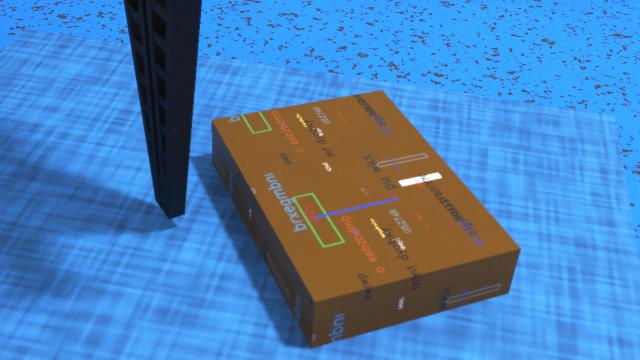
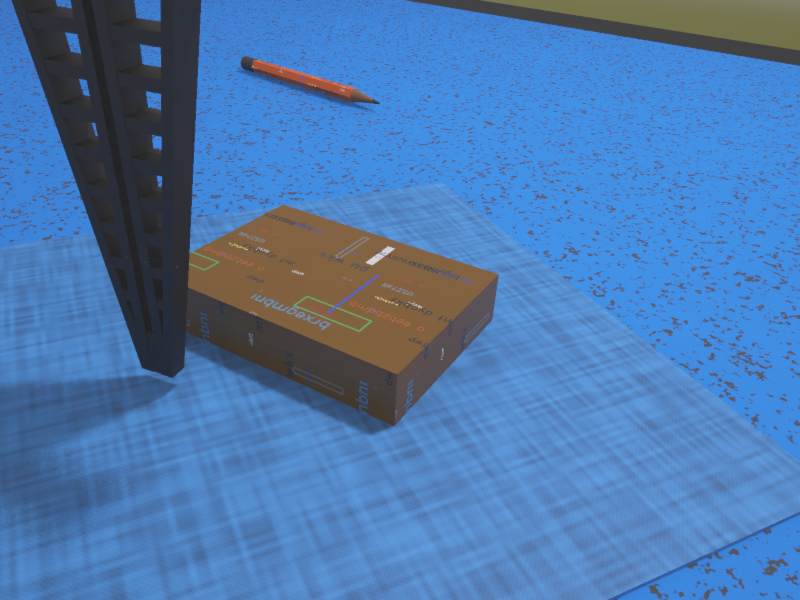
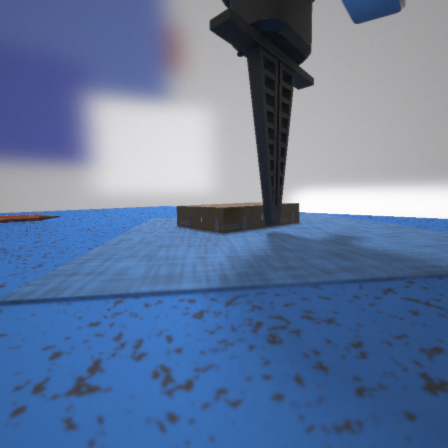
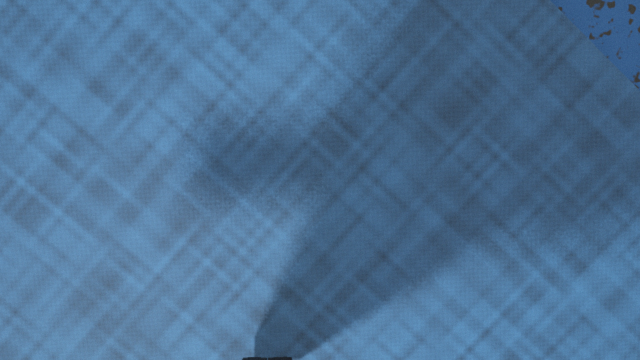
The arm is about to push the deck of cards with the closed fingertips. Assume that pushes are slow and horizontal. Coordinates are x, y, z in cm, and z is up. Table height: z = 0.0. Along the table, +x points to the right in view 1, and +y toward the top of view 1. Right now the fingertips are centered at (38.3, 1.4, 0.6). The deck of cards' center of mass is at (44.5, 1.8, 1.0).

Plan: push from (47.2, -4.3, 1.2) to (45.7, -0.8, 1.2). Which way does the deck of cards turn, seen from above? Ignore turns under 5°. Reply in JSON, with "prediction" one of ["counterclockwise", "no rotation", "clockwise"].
{"prediction": "no rotation"}
